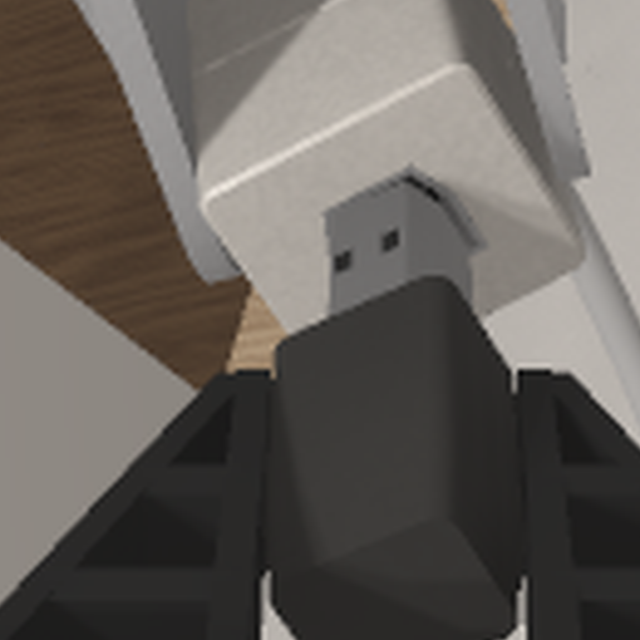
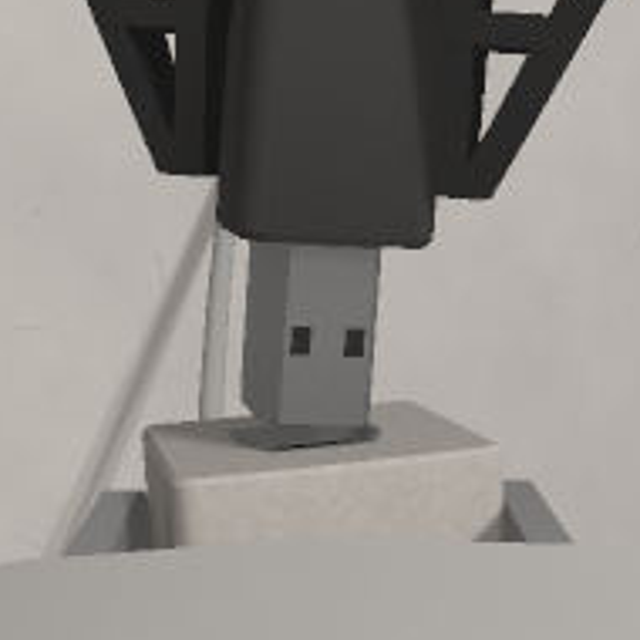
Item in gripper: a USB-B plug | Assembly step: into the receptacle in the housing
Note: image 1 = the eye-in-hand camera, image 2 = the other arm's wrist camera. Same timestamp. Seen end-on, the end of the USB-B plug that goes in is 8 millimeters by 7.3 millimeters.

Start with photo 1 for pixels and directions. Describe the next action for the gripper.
Tilt the USB-B plug's rear end 7 degrees to the right and 2 degrees further from the camera, pivoting on its tip. Shift the USB-B plug 1.5 mm further from the camera. Then slide it straight in.
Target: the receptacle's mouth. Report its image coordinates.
[397, 234]
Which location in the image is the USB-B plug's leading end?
[393, 233]
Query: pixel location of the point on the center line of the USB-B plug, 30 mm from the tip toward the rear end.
[393, 592]
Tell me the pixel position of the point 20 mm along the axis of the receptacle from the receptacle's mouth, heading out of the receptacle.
[442, 455]
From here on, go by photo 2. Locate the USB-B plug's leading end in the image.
[308, 415]
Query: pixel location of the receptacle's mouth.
[308, 435]
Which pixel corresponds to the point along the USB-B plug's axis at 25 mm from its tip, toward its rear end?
[334, 39]
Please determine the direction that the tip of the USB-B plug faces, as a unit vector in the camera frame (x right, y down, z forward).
[-0.07, 1.00, 0.07]
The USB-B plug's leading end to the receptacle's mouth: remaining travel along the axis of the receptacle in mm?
1.6 mm
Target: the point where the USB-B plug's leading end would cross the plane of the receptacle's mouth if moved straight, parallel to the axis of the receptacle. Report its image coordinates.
[310, 439]
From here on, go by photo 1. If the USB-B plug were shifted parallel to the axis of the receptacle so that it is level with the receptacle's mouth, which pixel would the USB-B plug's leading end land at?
[390, 217]
